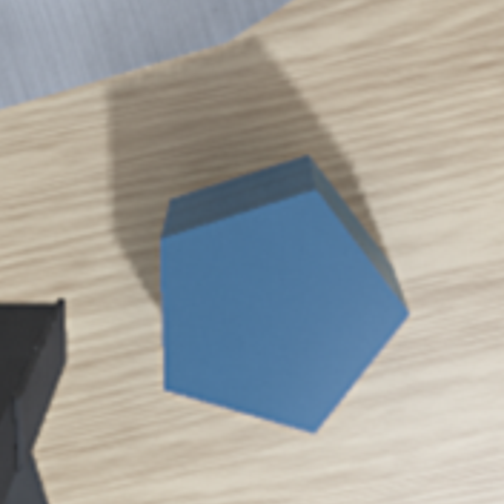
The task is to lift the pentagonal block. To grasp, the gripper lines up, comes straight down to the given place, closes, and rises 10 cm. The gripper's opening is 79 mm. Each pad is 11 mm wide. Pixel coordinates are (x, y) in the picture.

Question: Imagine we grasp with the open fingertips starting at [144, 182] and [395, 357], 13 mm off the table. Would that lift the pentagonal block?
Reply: Yes.
